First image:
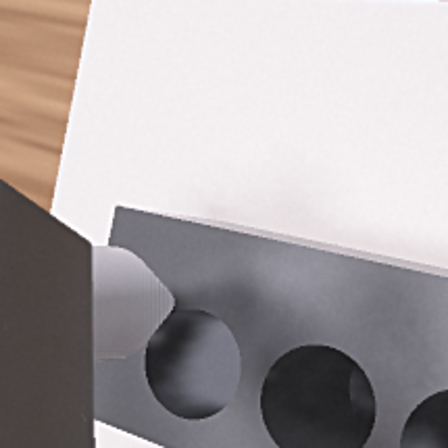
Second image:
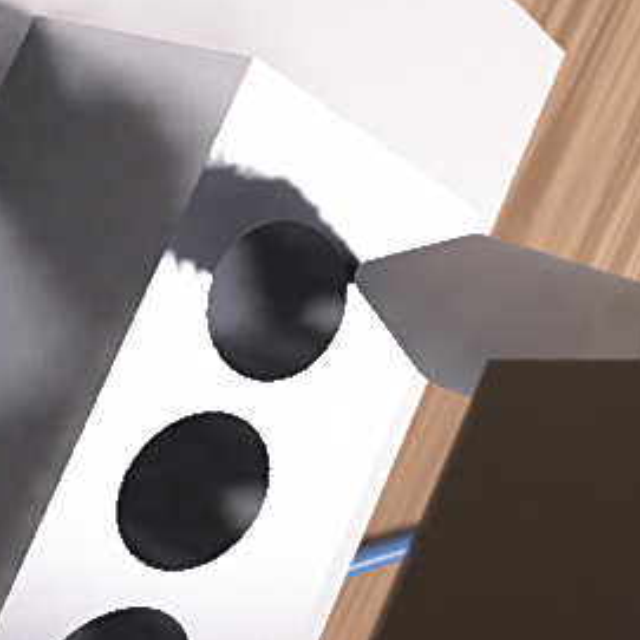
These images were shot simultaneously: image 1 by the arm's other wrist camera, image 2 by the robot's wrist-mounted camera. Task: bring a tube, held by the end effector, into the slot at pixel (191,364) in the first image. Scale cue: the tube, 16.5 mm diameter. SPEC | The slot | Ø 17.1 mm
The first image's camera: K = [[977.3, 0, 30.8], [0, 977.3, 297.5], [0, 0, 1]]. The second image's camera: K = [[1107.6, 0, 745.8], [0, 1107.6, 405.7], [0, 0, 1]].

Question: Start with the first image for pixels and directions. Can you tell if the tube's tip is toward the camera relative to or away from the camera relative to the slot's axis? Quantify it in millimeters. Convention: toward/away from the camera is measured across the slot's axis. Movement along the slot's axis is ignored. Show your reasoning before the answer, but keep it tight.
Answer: The first image: tip at (162, 302), slot at (191, 364)
The second image: tip at (369, 277), slot at (281, 302)
Let g be the gap along the axis, d the offset away from the first image's camera, and s the offset downward in the first image
s ≈ -9.7 mm
In the first image it looks 3.6 mm out along the axis: 0.52 g + 0.86 d + 0.05 s = 3.6
In the second image it looks 7.5 mm out along the axis: 0.65 g - 0.15 d - 0.75 s = 7.5
Solving: g = 1.3 mm, d = 4.0 mm
Answer: Away, 4.0 mm

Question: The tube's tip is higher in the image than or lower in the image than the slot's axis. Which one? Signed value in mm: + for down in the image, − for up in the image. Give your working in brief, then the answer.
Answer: Tip at (162, 302), slot at (191, 364)
Gap along the axis ≈ 1.3 mm
Pushed straight in, it lands at (167, 302)
Its miss has a component of 62.3 px up in the image
Scale that way ≈ 6.42 px/mm
Offset = 62.3 / 6.42 = 9.7 mm
Answer: -9.7
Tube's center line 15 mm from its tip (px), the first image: (108, 303)
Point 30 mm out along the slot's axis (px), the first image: (71, 372)
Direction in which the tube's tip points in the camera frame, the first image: [0.62, -0.01, 0.78]
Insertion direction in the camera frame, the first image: [0.65, 0.02, 0.76]
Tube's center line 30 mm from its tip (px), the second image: (577, 350)
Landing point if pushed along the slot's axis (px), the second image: (361, 274)

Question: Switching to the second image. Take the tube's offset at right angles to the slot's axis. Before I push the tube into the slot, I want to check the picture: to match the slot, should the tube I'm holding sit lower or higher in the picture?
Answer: lower

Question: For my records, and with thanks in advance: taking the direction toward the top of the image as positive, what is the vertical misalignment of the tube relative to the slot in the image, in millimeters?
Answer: +5.5 mm
